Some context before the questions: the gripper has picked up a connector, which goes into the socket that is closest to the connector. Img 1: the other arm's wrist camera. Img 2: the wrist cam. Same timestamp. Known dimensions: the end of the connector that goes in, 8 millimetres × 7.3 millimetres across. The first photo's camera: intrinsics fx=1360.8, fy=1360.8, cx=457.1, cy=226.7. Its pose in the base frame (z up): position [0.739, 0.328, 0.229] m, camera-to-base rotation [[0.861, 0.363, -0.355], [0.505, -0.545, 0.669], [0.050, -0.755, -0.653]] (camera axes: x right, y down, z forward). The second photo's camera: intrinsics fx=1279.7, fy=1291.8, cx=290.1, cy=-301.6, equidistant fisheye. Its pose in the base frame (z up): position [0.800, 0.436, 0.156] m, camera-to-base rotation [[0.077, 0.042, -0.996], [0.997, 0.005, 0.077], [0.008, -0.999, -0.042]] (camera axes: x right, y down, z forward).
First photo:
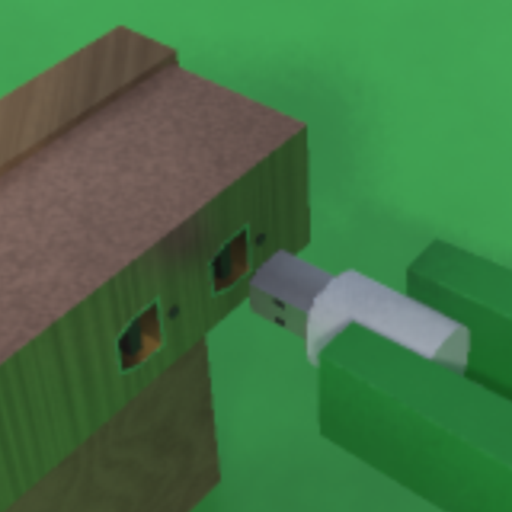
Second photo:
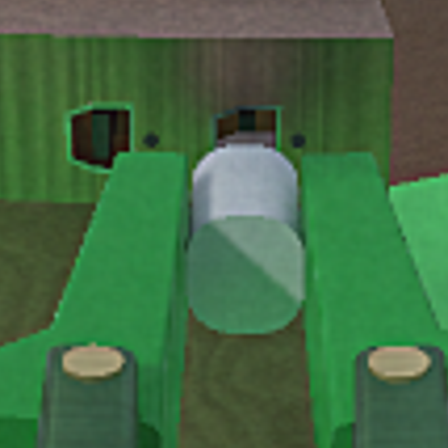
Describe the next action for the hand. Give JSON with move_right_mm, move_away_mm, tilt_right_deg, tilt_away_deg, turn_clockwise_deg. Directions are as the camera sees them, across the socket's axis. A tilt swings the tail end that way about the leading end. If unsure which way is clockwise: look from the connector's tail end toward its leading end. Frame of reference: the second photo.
{"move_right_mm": 0.2, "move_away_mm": -0.1, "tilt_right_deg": 0, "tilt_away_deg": 0, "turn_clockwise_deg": 0}
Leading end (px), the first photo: [264, 282]
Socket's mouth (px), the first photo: [230, 263]
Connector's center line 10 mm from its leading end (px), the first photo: [319, 310]
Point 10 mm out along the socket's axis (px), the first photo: [283, 290]
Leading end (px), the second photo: [245, 160]
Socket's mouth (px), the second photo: [246, 140]
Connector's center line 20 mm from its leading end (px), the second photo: [245, 229]
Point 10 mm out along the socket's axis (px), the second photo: [246, 170]
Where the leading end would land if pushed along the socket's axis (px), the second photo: [245, 141]
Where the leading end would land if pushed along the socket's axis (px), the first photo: [229, 264]
